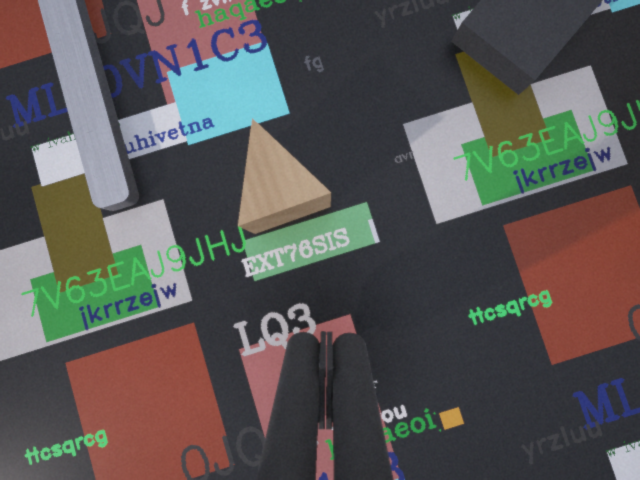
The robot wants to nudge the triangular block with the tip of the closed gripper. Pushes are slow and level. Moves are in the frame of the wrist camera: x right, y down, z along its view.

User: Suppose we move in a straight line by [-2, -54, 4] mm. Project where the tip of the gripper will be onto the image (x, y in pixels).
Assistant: [319, 193]

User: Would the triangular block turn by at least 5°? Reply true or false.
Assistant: true

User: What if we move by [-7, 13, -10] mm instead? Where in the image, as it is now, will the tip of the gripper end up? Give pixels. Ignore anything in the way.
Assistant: [302, 409]

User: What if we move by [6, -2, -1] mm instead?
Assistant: [345, 351]
